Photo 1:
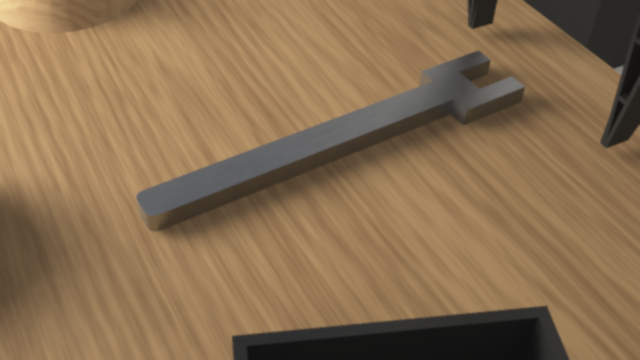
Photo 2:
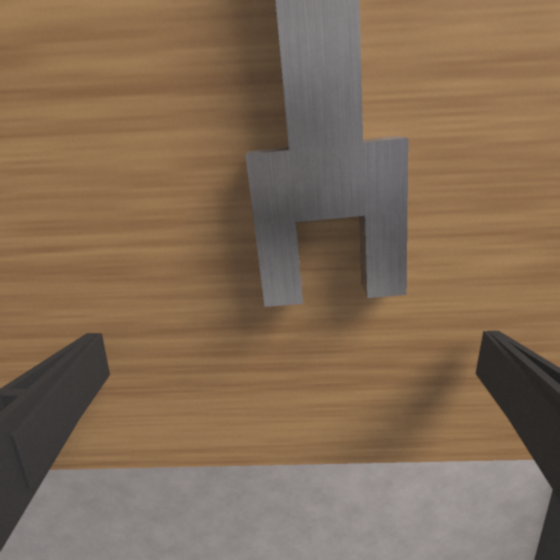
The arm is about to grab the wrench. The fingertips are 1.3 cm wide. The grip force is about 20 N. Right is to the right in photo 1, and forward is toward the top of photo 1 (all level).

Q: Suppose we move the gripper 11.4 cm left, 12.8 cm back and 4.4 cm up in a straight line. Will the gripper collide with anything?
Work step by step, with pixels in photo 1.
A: Path of the gripper's tip: (541, 78) to (299, 199)
Height above the table: 0.5 cm to 4.8 cm
Nothing is in the way.
Answer: No.
